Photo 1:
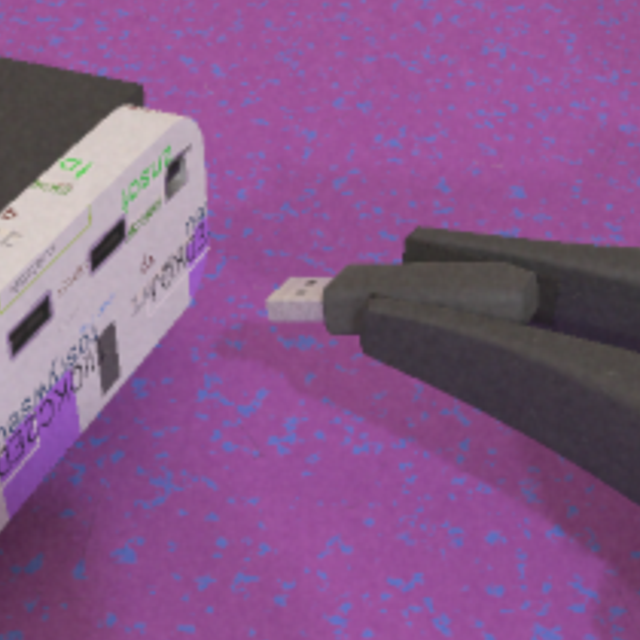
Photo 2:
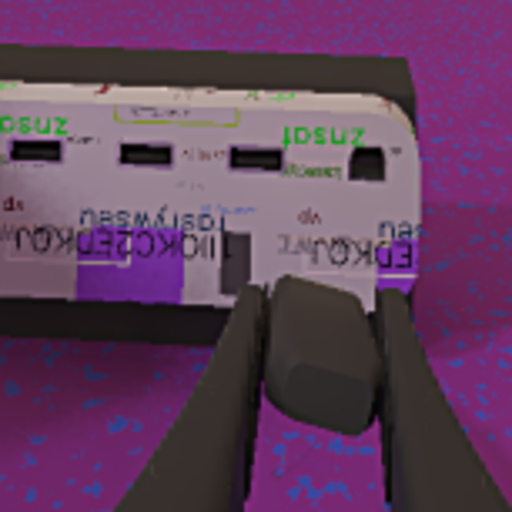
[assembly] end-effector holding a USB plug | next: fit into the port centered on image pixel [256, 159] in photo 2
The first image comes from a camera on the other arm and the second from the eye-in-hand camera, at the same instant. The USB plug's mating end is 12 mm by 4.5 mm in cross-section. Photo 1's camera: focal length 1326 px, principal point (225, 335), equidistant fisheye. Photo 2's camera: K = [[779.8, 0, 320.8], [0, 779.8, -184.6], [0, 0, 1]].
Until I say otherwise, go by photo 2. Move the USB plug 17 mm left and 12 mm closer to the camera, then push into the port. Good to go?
Not yet. Tilt the USB plug's rear end 3 deg left and 15 deg farther from the camera, pivoting on its tip. Twist it 14 deg counterclockwise, as seen from its rear end. Then make that move, and guide it straight in.

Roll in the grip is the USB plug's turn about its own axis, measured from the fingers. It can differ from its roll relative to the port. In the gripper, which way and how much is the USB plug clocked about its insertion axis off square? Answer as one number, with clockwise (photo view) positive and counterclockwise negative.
14°

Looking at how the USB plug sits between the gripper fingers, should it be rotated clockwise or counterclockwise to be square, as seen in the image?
Counterclockwise

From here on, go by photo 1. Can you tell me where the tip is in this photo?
(279, 299)

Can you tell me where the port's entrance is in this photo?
(107, 244)

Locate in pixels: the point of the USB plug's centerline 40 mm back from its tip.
(484, 298)

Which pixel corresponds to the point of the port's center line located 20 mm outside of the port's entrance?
(204, 270)

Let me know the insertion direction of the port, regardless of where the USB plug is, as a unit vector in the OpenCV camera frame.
[-0.89, -0.26, 0.37]

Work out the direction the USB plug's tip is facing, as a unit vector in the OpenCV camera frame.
[-0.89, -0.01, 0.45]

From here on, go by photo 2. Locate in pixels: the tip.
(311, 291)

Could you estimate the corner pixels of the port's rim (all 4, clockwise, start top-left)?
(230, 147), (282, 149), (282, 170), (229, 168)

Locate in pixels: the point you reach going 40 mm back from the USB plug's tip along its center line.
(323, 374)

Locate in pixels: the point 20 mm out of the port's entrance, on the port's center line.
(244, 197)

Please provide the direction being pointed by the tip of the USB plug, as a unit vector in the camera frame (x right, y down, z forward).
[-0.06, 0.28, 0.96]

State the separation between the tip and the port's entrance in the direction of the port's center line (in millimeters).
28 mm

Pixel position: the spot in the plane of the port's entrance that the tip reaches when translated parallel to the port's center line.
(317, 224)

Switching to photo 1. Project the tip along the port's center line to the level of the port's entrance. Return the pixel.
(152, 264)

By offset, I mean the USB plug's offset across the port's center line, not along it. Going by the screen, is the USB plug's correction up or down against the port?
The correction is up on the screen.

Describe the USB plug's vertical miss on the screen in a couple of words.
Too far down

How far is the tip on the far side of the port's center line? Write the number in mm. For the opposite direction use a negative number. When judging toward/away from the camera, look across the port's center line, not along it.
20

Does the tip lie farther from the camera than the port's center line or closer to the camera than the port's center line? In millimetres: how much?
farther, 20 mm
